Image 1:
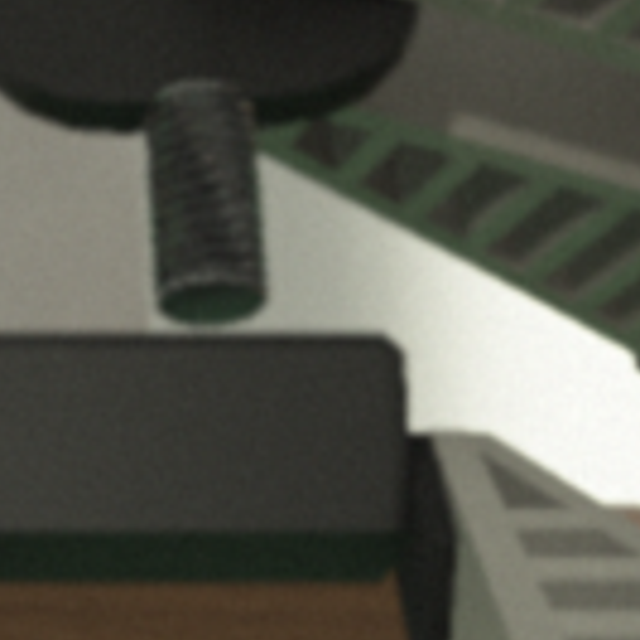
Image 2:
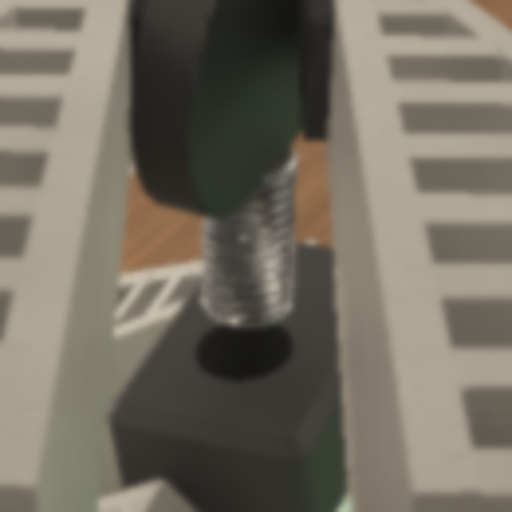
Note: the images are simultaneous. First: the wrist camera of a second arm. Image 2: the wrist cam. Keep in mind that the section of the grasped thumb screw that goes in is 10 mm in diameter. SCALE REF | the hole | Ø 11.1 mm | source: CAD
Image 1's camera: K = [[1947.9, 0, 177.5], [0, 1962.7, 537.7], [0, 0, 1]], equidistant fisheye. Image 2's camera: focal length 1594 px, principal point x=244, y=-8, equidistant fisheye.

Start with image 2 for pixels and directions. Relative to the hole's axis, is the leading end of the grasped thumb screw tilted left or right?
left
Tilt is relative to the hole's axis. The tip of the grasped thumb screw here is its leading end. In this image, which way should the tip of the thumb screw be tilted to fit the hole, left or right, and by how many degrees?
Right, 7 degrees
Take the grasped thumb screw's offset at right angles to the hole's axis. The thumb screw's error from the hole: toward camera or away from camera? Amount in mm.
Away from camera, 1.0 mm.
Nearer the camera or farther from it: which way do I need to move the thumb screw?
Nearer the camera.
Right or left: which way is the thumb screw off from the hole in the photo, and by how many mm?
Right, 1.0 mm
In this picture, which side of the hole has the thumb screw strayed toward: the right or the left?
It has strayed toward the right.
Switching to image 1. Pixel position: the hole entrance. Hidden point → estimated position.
x=228, y=367
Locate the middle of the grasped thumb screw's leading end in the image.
x=212, y=305
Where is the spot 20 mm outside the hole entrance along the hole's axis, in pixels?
x=226, y=144
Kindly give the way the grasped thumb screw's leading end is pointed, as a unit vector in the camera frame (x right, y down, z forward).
[0.06, 0.95, -0.31]
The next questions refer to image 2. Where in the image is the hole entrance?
x=244, y=348
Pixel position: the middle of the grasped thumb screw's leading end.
x=246, y=302
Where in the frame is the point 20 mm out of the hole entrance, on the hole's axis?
x=223, y=199
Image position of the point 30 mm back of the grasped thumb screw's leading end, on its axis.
x=252, y=59
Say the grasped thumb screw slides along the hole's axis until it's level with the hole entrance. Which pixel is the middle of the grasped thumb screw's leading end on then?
x=252, y=342
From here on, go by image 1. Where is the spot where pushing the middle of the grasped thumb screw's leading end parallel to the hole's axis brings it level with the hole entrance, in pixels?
x=212, y=369
